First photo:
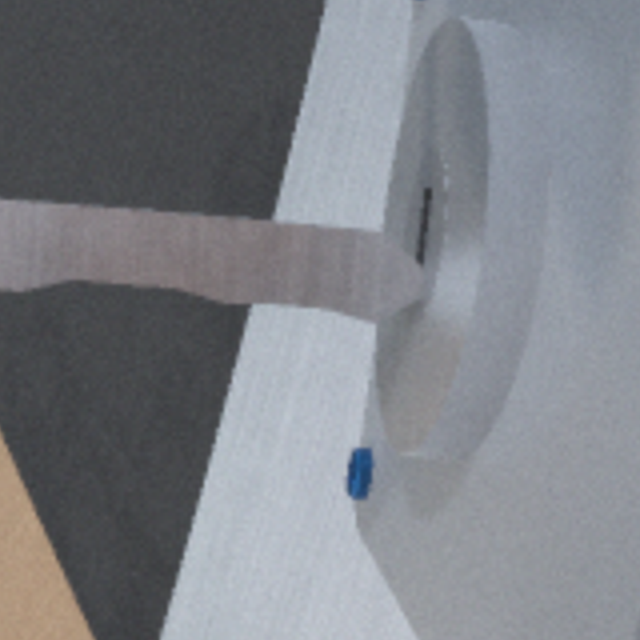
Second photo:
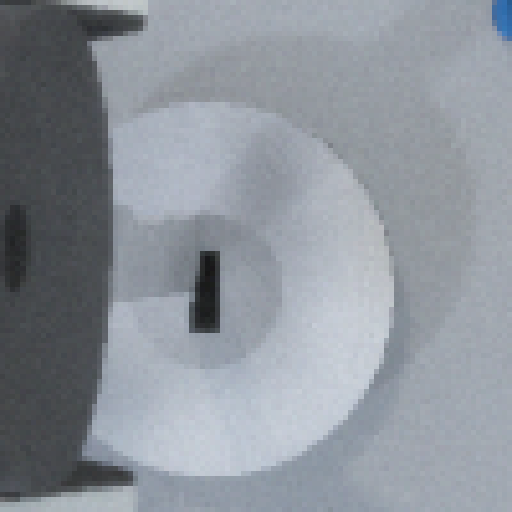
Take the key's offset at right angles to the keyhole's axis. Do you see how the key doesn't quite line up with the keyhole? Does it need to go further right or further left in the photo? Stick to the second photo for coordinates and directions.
It needs to go further right.
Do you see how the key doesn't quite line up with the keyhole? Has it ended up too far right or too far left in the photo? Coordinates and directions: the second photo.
It's ended up too far left.
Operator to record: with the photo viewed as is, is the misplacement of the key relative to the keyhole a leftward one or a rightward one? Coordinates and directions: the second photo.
Leftward
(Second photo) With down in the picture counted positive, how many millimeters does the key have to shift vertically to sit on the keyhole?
3 mm
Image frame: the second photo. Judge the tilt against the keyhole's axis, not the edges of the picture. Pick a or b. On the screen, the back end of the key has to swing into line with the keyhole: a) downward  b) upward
a
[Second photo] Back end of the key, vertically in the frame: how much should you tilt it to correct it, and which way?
2°, down
